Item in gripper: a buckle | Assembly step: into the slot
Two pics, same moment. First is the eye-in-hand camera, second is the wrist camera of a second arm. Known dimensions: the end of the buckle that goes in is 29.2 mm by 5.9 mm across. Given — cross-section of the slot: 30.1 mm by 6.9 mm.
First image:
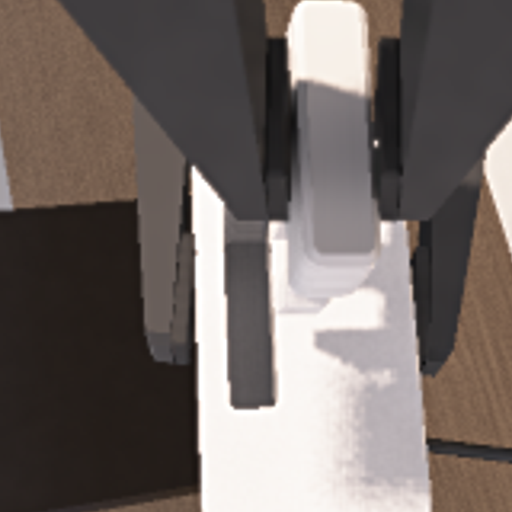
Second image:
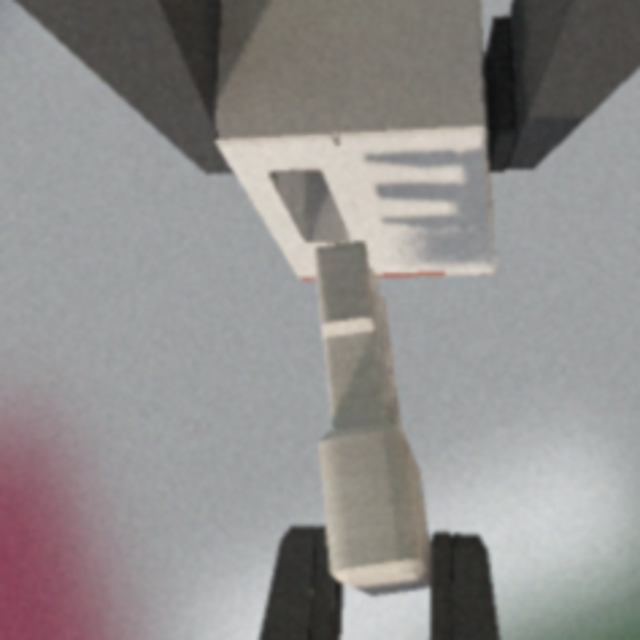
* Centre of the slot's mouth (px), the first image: (249, 301)
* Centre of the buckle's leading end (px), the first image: (293, 221)
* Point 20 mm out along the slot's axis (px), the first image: (250, 260)
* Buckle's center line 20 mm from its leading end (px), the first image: (316, 169)
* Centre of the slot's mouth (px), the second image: (312, 209)
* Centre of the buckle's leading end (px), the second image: (351, 275)
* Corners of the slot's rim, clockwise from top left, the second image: (264, 170), (321, 167), (352, 241), (304, 243)
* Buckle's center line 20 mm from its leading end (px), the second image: (372, 445)
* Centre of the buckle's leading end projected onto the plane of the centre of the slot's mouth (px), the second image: (351, 187)
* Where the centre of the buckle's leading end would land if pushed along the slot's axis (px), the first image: (290, 245)
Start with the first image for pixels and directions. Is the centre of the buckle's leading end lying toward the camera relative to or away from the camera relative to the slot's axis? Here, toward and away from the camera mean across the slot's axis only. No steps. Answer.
Away
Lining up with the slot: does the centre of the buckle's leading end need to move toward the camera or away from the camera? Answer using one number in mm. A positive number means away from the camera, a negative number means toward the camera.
-8.4
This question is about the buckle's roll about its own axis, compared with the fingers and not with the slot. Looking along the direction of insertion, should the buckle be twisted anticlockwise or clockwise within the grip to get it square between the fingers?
clockwise
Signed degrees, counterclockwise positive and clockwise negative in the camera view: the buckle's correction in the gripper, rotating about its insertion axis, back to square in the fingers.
-3°
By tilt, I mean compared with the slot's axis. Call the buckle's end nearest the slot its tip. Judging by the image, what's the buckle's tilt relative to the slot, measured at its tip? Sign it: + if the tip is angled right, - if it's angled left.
-7°
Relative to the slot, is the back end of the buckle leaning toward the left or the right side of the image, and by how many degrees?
Toward the right side, 7 degrees
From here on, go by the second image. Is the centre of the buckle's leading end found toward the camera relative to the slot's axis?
Yes
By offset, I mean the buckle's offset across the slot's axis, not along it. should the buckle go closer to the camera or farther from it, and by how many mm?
farther from the camera, 8.6 mm
